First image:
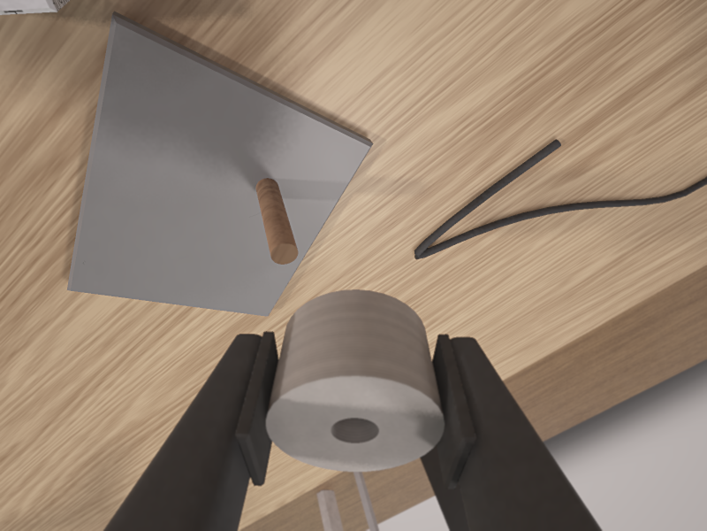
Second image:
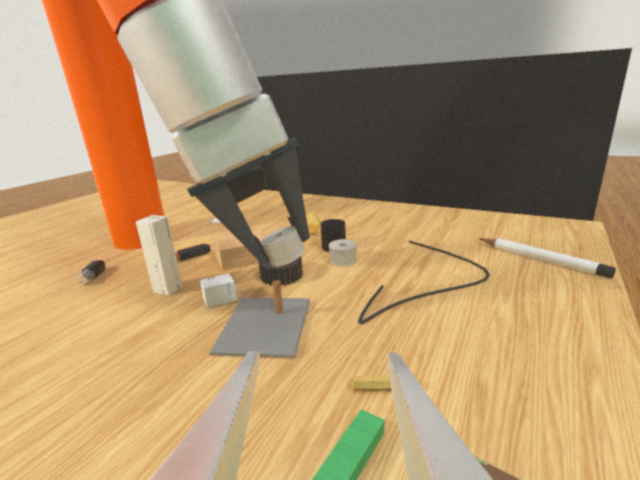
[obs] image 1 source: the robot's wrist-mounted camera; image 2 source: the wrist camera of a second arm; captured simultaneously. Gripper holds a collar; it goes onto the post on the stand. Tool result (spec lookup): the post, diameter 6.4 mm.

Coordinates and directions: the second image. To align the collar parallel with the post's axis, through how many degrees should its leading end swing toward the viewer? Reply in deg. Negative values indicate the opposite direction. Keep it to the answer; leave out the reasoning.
-3

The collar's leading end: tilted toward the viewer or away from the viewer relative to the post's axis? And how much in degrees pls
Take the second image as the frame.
3 degrees toward

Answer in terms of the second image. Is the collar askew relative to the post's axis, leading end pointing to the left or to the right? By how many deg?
19 degrees right

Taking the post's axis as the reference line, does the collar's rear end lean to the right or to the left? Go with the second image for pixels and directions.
Left

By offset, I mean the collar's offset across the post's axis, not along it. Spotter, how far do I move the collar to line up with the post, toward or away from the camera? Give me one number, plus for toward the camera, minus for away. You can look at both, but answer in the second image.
-3.6 mm

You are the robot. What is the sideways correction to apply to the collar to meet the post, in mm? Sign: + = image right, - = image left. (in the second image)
-11.6 mm

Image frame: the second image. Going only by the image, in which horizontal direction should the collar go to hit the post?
Leftward
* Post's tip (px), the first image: [284, 254]
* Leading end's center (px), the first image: [355, 342]
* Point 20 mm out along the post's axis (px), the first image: [301, 320]
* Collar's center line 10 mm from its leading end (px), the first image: [355, 383]
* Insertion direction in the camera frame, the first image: [-0.29, -0.69, 0.66]
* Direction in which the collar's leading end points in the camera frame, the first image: [0.01, -0.61, 0.79]
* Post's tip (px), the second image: [276, 282]
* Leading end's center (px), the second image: [288, 256]
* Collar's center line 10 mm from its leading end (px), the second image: [282, 245]
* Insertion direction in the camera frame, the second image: [0.05, 0.93, 0.38]
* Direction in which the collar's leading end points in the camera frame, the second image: [0.39, 0.86, 0.34]
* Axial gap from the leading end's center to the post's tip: 23.6 mm
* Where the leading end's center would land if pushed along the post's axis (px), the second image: [290, 282]
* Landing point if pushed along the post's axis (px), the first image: [327, 266]

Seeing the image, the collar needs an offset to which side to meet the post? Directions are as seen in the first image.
The left

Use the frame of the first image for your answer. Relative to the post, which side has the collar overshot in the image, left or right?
Right
